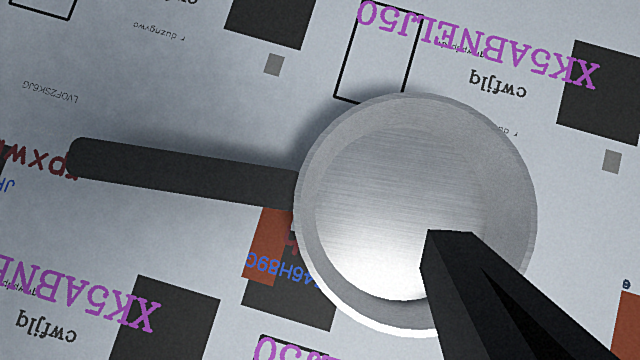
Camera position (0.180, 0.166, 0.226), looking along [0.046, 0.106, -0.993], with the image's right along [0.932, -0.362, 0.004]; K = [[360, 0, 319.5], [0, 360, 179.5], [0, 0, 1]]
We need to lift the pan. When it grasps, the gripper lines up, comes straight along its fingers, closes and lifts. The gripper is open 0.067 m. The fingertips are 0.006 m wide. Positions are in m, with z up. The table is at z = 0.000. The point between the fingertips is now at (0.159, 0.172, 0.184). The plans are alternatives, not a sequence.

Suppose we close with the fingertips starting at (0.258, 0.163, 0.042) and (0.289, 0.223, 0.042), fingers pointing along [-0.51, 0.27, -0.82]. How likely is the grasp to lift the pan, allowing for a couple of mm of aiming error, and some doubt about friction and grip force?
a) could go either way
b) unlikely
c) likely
b

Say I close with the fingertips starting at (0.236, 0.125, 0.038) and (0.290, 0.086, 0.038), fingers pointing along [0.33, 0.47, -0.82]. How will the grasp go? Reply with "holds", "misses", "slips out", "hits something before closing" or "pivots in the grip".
slips out
